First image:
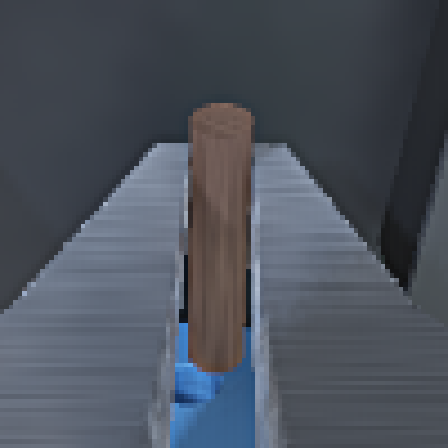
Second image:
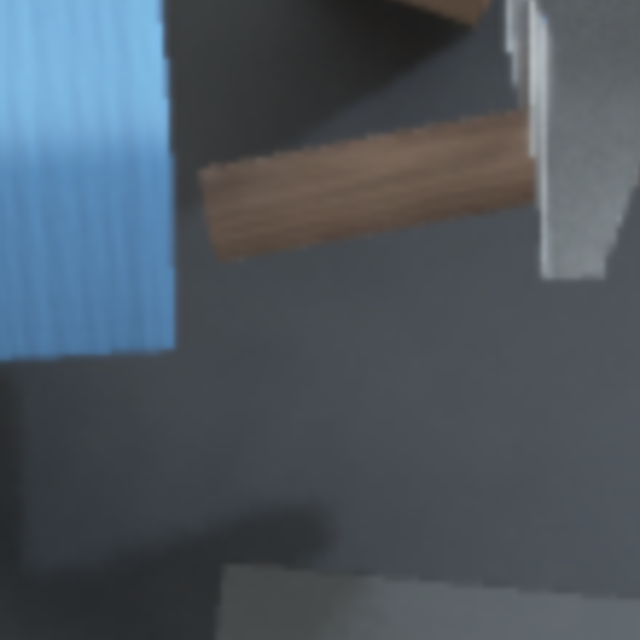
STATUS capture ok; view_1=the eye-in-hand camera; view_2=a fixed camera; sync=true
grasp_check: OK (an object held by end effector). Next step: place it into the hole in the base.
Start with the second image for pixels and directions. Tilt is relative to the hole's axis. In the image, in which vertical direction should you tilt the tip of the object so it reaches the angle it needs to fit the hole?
Up

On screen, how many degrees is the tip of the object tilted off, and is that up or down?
7°, down

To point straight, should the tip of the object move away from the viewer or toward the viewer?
toward

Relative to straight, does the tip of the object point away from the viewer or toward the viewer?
away

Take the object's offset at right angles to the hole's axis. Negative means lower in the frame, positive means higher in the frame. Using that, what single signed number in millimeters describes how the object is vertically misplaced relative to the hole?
-3.6 mm

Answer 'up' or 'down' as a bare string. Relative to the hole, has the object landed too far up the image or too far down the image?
down

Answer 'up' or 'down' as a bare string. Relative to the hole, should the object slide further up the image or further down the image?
up
